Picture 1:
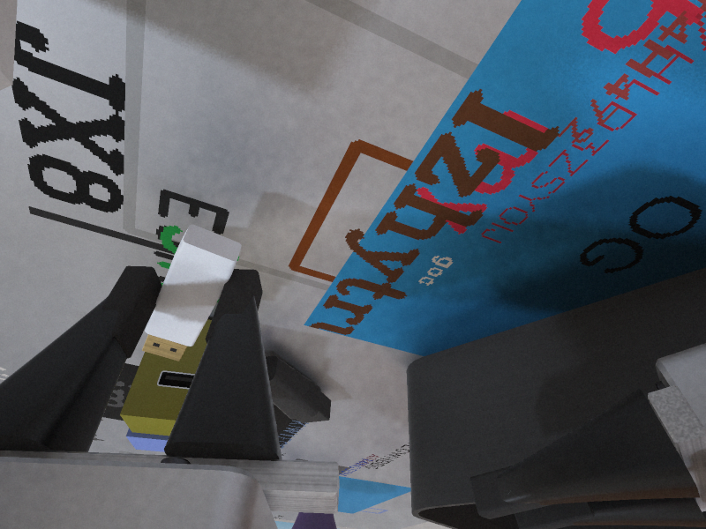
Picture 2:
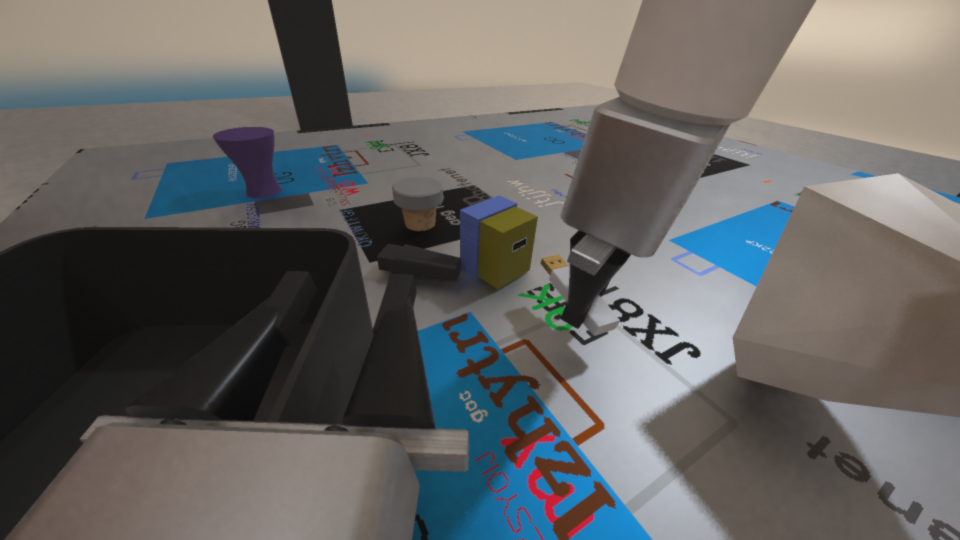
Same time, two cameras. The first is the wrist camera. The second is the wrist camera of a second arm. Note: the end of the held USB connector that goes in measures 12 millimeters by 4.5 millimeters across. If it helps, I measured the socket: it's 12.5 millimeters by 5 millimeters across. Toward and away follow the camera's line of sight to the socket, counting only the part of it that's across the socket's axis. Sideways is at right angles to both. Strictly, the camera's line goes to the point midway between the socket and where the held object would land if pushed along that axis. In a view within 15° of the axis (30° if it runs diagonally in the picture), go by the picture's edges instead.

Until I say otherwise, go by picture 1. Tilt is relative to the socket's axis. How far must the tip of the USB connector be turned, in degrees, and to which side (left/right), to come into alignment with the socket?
21.2 degrees, right

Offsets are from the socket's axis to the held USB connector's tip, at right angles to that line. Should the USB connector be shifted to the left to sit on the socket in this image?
No

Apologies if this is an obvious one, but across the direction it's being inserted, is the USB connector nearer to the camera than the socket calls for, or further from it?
further

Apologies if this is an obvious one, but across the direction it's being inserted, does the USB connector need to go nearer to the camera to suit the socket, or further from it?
nearer

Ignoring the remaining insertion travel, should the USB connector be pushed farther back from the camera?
No.
